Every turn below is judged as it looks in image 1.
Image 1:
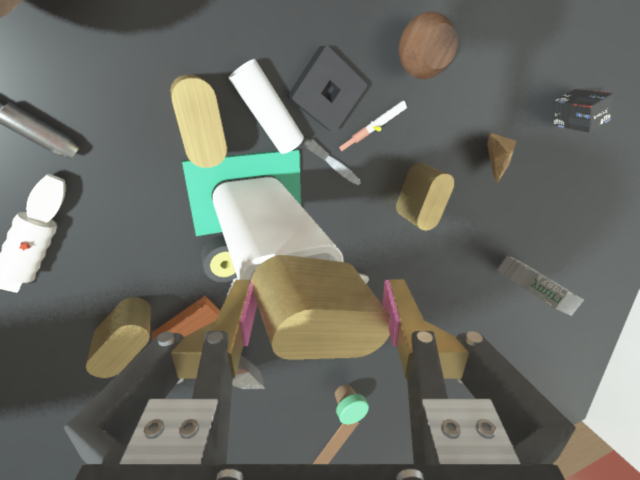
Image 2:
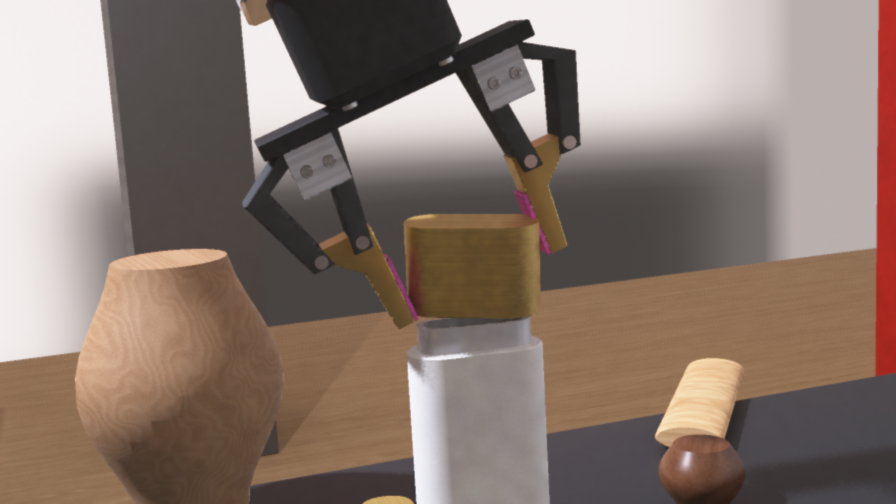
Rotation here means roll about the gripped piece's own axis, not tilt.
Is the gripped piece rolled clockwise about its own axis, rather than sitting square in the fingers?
Yes
